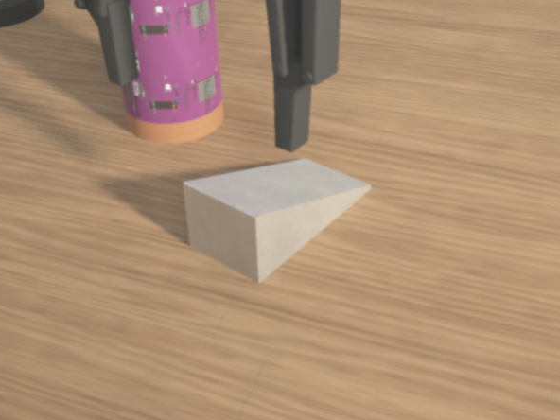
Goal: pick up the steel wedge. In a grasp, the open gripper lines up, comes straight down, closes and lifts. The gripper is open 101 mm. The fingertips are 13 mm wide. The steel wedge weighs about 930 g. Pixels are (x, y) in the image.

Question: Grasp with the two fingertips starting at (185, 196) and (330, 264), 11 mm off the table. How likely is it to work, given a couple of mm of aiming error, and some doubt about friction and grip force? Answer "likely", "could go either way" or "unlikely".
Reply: likely
